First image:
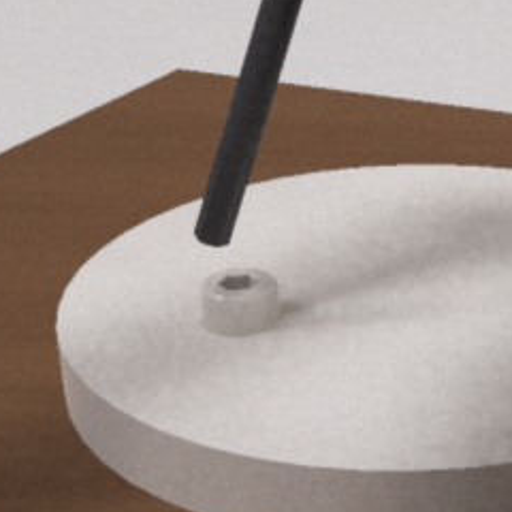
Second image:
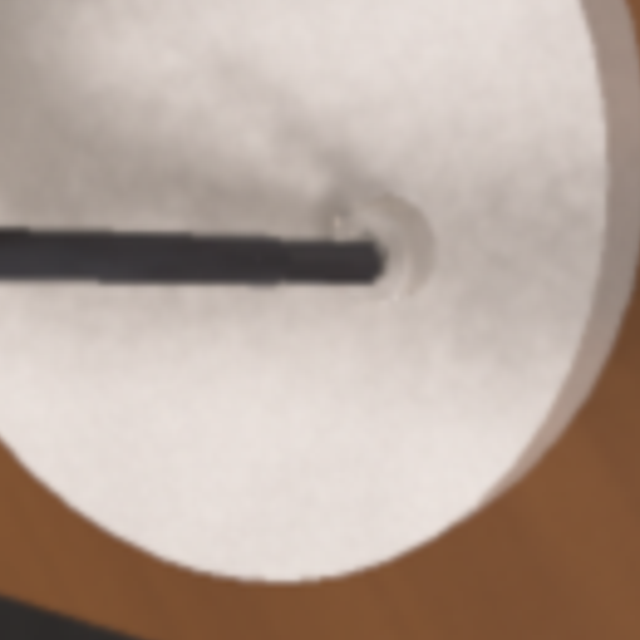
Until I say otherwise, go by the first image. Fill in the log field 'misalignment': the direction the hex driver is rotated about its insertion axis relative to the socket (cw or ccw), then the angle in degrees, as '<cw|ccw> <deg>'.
cw 13
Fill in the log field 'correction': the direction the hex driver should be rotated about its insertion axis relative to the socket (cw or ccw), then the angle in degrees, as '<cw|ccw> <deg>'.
ccw 13
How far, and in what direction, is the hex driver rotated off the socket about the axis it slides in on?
13 degrees clockwise
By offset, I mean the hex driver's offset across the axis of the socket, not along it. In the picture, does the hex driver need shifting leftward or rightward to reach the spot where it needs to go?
It needs shifting rightward.
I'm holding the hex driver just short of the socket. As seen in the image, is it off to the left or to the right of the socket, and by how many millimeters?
To the left, 2.5 mm
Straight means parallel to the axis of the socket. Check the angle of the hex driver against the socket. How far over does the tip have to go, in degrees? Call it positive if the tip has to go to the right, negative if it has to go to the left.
+19°
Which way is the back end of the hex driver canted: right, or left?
It's canted right.
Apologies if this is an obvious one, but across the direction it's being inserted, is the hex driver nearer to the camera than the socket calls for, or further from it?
nearer
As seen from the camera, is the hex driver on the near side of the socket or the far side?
near
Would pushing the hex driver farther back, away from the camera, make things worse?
No
